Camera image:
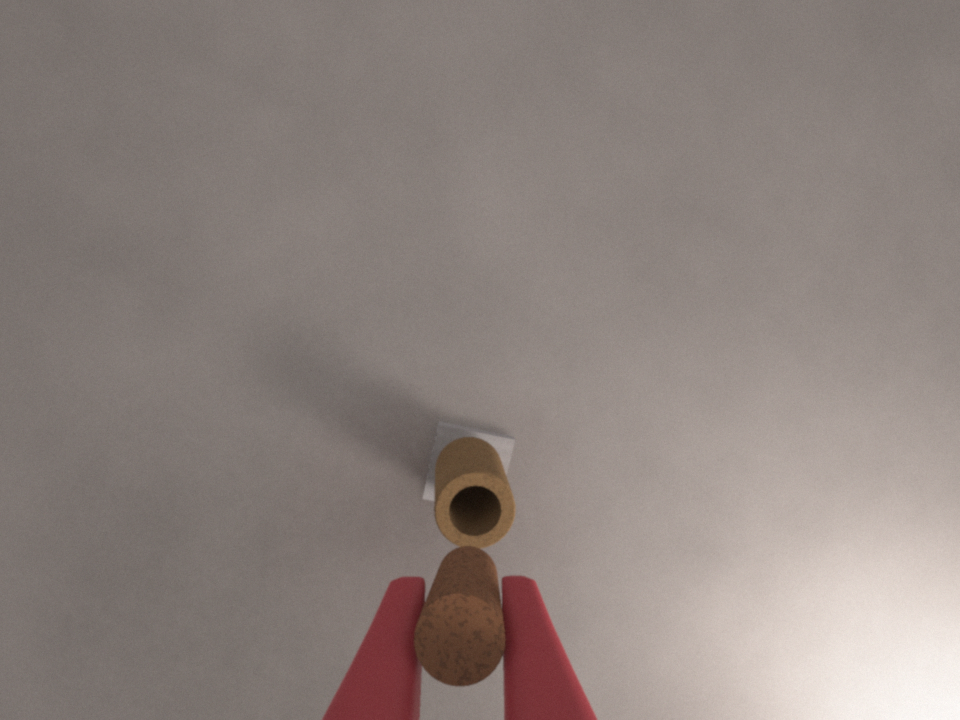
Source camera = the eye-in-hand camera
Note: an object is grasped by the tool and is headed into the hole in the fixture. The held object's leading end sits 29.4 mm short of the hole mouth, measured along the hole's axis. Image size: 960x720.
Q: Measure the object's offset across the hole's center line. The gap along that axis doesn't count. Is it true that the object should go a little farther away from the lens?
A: No

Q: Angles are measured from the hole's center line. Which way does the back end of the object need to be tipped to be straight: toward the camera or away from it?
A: The back end needs to be tipped away from the camera.

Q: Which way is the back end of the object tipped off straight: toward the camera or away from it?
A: The back end is tipped toward the camera.
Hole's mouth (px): [475, 510]
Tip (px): [467, 576]
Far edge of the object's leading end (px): [471, 606]
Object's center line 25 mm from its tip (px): [461, 626]
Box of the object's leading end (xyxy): [437, 546, 497, 606]
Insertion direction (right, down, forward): [-0.07, -0.13, 0.99]
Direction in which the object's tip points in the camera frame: [0.02, 0.05, 1.00]
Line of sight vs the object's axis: 17 degrees
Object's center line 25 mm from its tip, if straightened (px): [475, 654]
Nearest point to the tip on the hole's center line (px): [483, 567]
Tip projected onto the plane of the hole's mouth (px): [462, 517]
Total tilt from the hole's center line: 11 degrees
